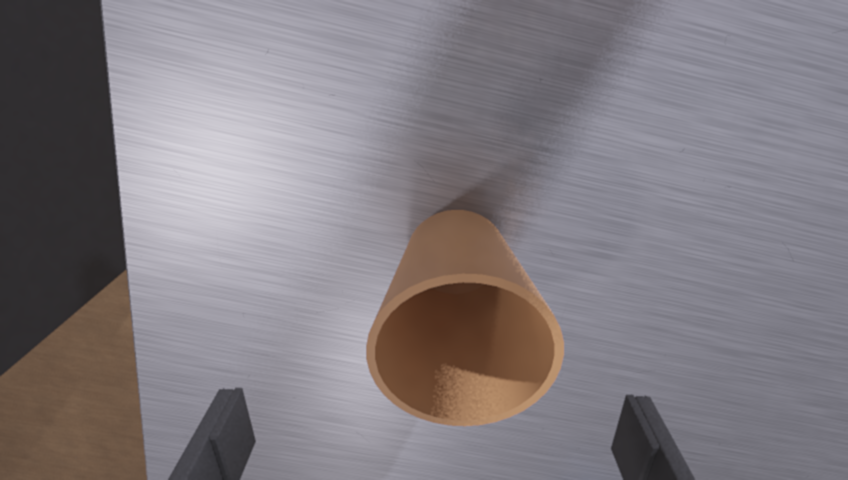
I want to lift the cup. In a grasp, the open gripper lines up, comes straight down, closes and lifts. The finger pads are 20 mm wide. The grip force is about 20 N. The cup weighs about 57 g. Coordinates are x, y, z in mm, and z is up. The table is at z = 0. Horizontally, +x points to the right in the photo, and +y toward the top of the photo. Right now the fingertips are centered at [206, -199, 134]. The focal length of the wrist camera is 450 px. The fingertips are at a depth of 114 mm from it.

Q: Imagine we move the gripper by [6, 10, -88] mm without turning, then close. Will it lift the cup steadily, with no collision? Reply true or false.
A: false

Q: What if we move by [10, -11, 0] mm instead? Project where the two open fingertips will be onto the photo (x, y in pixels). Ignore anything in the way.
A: [294, 444] and [647, 451]

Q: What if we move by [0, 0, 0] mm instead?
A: [250, 414] and [617, 421]

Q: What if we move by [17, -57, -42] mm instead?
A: [357, 432] and [593, 437]
